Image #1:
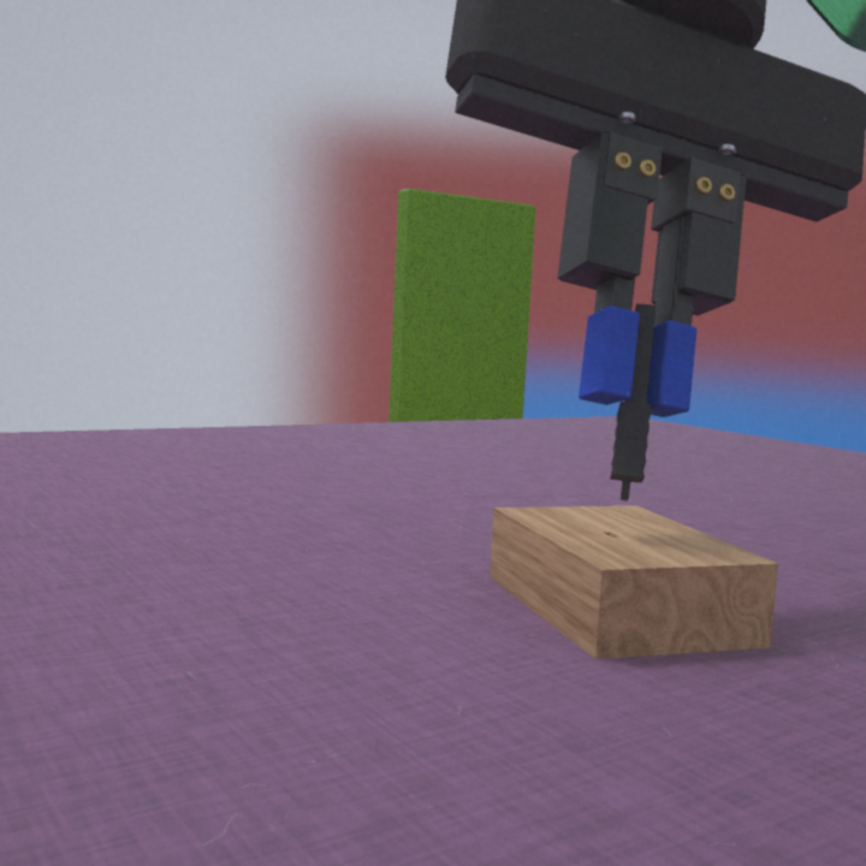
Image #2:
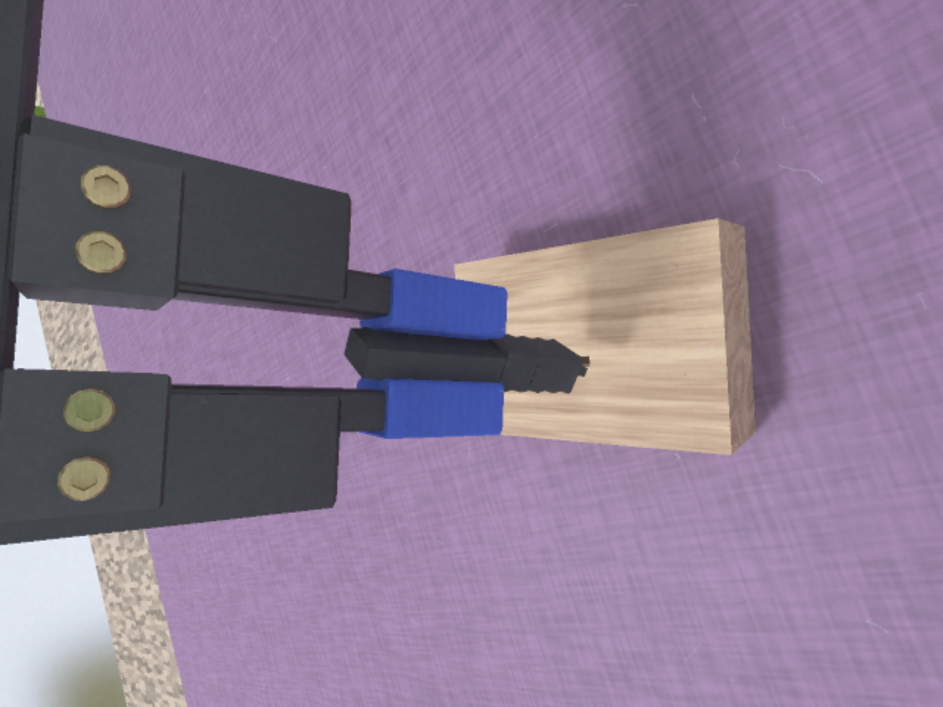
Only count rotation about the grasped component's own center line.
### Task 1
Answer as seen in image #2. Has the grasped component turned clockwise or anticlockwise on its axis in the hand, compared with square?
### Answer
Clockwise

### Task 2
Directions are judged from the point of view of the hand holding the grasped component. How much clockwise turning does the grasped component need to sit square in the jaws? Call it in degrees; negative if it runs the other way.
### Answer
-26

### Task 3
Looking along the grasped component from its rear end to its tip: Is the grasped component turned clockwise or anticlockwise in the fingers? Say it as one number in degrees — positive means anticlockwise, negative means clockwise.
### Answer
-26

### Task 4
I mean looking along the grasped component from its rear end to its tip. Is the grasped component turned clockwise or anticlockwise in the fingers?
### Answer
Clockwise
